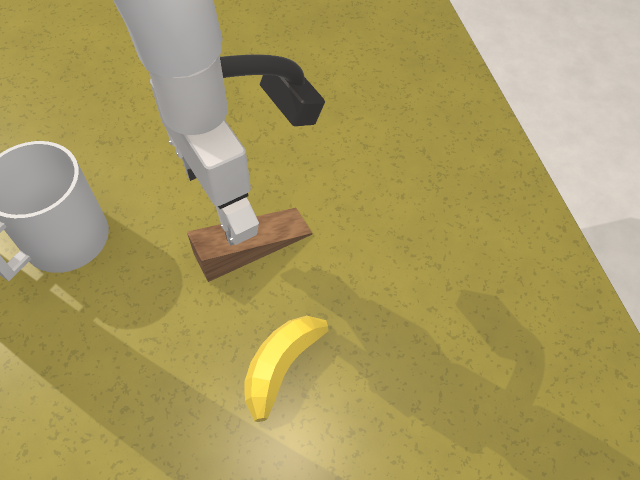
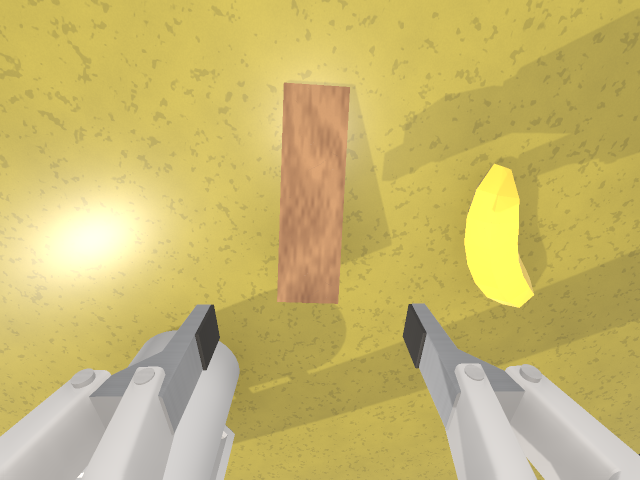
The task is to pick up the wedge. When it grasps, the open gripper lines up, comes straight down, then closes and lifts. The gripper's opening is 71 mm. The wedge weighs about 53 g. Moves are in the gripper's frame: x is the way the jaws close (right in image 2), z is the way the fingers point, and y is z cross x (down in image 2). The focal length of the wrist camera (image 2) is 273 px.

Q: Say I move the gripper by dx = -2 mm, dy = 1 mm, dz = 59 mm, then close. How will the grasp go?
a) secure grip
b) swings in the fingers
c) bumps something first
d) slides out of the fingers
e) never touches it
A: a
